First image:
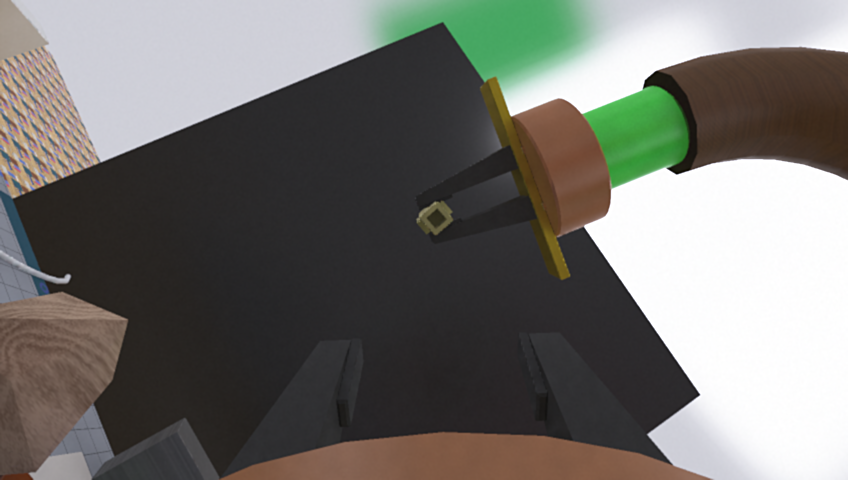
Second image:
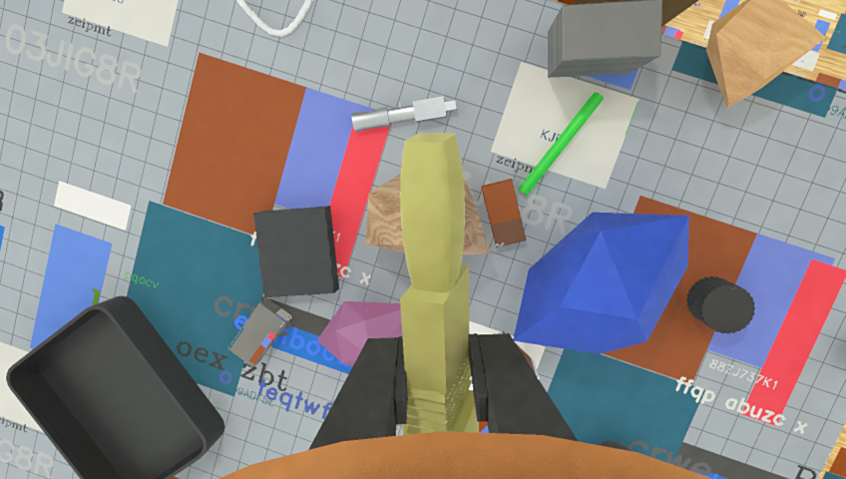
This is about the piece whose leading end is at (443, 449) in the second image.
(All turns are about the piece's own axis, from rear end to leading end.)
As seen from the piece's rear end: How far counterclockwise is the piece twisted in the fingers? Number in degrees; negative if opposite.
-19.4
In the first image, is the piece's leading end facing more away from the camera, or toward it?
toward
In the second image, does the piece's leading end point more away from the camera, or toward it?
away
